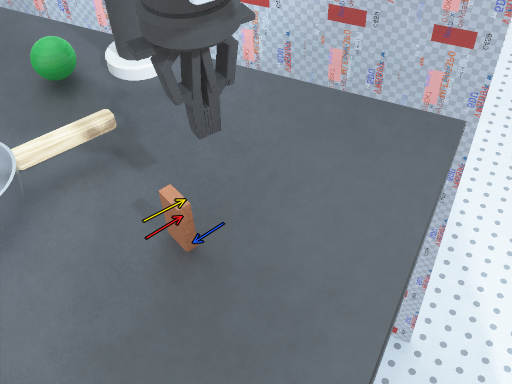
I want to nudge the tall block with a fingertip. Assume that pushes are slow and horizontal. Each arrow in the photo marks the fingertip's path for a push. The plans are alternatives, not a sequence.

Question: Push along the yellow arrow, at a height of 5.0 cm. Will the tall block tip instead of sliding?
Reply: Yes

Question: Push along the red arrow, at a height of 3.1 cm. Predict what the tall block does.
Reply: It starts to tip over.
